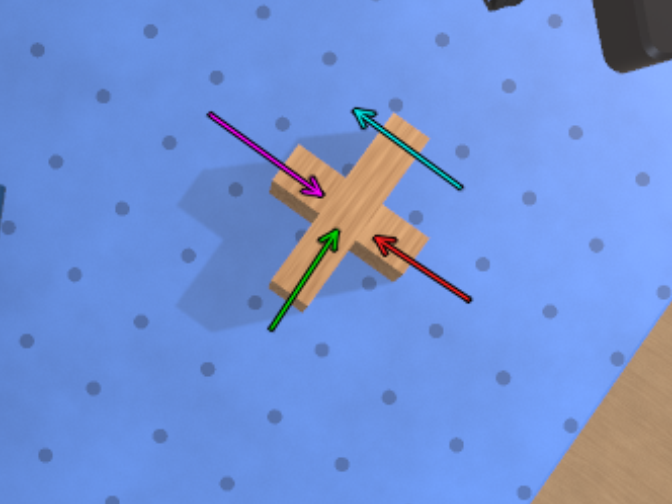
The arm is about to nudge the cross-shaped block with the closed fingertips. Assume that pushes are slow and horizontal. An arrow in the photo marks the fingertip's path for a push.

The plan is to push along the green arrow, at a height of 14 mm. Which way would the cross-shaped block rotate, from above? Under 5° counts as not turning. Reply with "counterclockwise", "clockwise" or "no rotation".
no rotation
